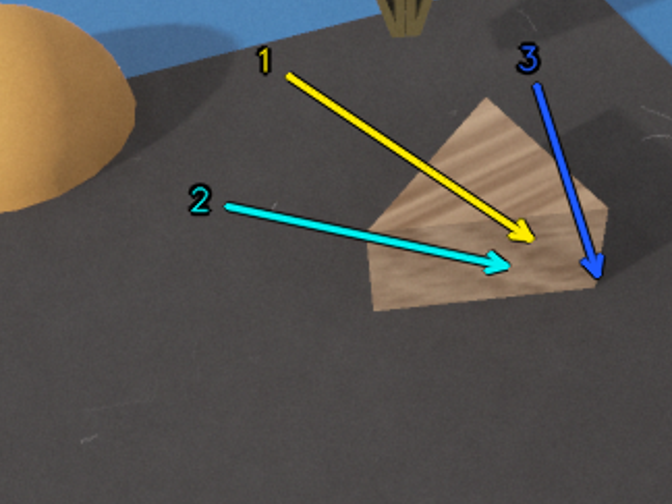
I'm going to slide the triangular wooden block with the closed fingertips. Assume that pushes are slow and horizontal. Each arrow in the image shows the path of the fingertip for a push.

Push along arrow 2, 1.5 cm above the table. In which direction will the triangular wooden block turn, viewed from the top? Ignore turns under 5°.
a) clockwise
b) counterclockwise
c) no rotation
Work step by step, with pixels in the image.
The push goes from (227, 206) to (505, 266).
In the image, it goes mostly right.
The center of mass is at (486, 216). Projected to the push's height, it's at (486, 196).
The push's line passes below the center of mass.
Pushing right, below the center of mass, turns it counterclockwise.
Answer: b
